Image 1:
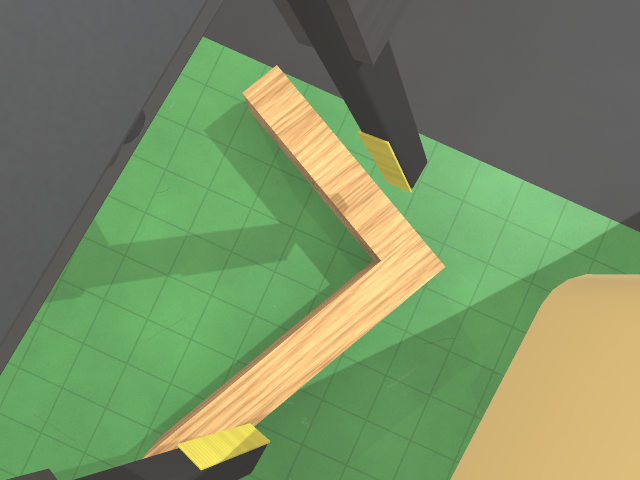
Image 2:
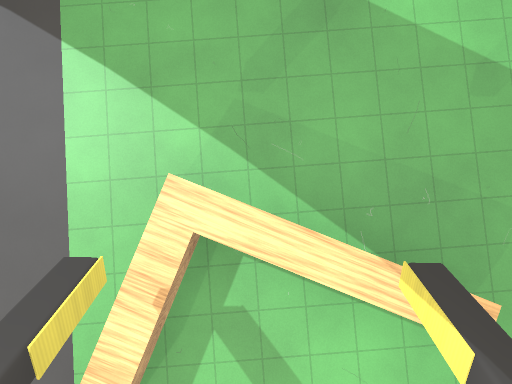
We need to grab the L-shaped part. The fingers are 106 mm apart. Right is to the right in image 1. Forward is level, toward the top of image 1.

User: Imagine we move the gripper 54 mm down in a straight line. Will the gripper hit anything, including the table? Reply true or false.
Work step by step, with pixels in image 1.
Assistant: Path of the gripper's tip: (330, 308) to (327, 295)
Height above the table: 58 mm to 5 mm
After 28 mm, a finger hits the L-shaped part at (377, 192).
Answer: true
